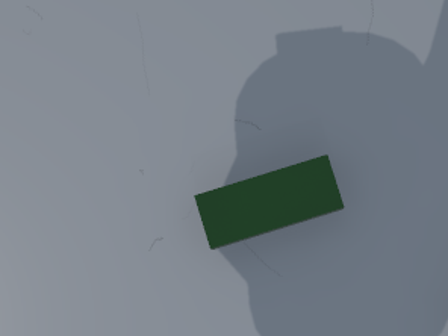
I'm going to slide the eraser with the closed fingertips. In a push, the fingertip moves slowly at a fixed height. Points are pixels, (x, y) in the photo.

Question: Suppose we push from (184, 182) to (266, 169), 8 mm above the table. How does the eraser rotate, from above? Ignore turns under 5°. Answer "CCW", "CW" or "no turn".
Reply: no turn
